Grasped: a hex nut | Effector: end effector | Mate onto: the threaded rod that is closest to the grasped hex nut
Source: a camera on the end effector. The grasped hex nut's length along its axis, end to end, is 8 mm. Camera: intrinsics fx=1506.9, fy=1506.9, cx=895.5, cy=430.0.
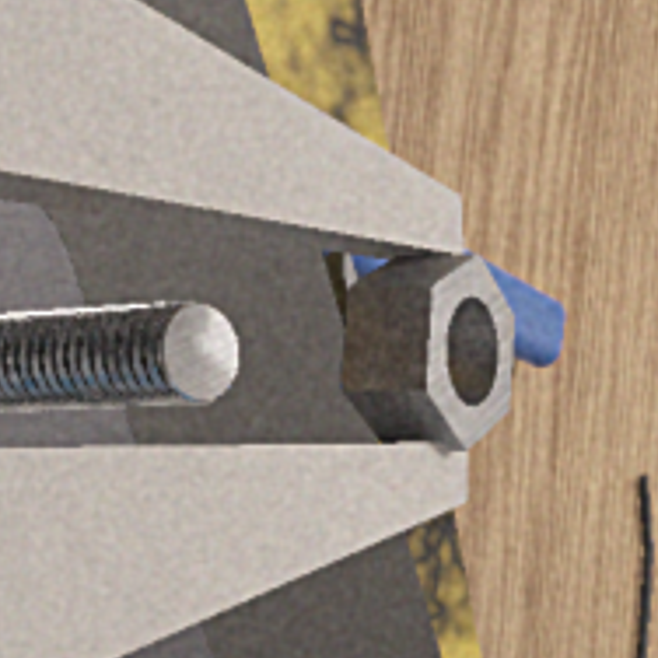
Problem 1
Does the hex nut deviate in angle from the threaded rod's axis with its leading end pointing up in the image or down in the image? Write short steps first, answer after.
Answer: Leading end at [389, 351]
10 mm back along its center line: [488, 351]
If it were straight, that would be at [479, 346]
The difference has a component of 5.8 px down in the image
At about 10.92 px/mm, that's 5.8 / 10.92 = 0.5 mm
Its tail end leans asin(0.5 / 10) = 3° that way, so its leading end points up in the image
So: Up
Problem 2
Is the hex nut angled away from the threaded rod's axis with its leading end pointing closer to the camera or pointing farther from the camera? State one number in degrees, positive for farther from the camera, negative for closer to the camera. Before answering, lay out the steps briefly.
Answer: Leading end at [389, 351]
10 mm back along its center line: [488, 351]
If it were straight, that would be at [479, 346]
The difference has a component of 9.8 px farther from the camera
At about 6.58 px/mm, that's 9.8 / 6.58 = 1.5 mm
Its tail end leans asin(1.5 / 10) = 9° that way, so its leading end points closer to the camera
So: -9
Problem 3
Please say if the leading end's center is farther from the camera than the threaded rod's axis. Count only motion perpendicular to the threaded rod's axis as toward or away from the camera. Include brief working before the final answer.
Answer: Leading end at [389, 351], threaded rod at [202, 352]
Gap along the axis ≈ 18.2 mm
Pushed straight on, it lands at [236, 359]
Its miss has a component of 34.0 px farther from the camera
Scale that way ≈ 7.95 px/mm
Offset = 34.0 / 7.95 = 4.3 mm
So: Yes
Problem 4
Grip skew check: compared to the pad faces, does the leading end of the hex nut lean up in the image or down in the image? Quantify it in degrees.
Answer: Up, 2 degrees
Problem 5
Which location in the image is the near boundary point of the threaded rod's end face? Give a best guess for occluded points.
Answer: [161, 354]
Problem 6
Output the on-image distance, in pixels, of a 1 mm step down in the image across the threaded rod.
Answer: 10.5
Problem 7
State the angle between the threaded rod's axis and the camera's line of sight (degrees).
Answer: 45 degrees
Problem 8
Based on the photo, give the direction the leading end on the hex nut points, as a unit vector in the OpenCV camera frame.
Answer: [-0.98, -0.02, 0.20]
